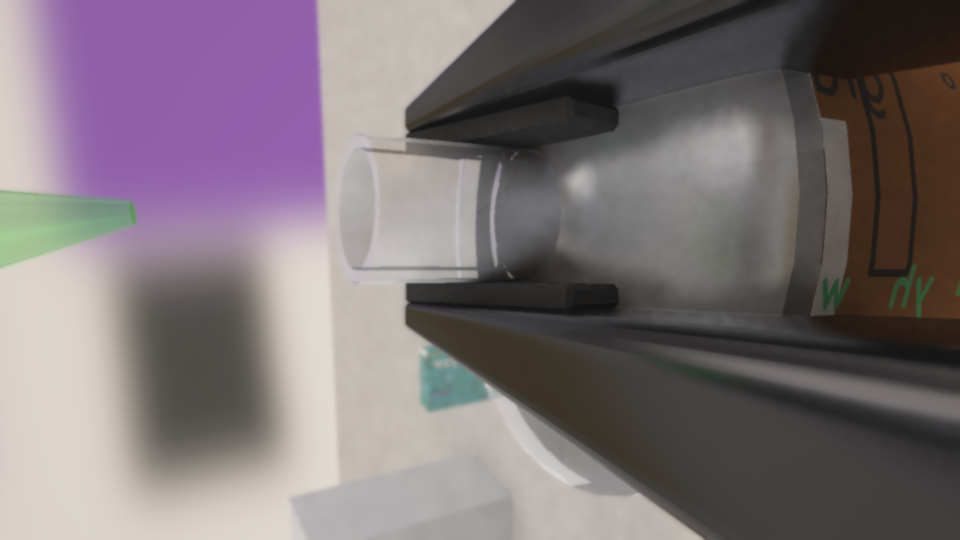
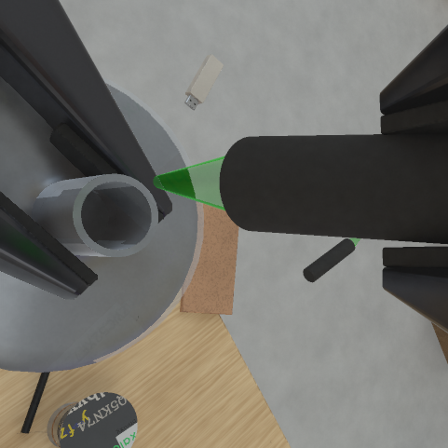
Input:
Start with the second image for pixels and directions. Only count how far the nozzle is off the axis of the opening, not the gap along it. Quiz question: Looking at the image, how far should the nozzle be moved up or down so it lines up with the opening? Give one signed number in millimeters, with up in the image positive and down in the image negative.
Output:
-5 mm
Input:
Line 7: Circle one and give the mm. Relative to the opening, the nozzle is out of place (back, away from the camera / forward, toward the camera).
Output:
Forward, toward the camera, 2 mm
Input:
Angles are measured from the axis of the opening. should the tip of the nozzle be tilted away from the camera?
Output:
yes
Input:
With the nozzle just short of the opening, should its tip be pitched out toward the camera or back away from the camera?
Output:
Back away from the camera
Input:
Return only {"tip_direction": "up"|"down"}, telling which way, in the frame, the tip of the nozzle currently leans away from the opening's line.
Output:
{"tip_direction": "up"}
